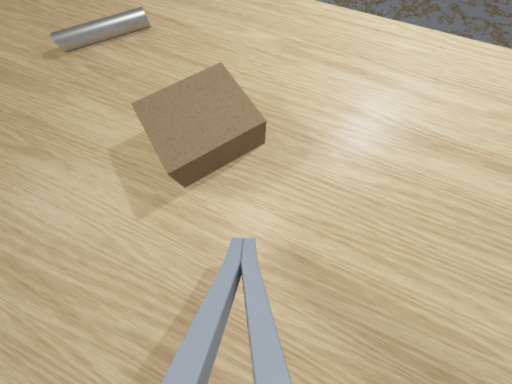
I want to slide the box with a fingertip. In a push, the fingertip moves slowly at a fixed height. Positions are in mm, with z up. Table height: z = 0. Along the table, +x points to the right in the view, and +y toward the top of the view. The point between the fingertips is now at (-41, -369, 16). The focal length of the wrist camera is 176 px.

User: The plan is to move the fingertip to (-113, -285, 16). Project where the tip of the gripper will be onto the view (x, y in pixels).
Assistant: (160, 140)

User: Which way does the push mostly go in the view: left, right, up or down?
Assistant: up

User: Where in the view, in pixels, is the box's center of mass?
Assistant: (203, 124)

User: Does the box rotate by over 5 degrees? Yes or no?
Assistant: Yes
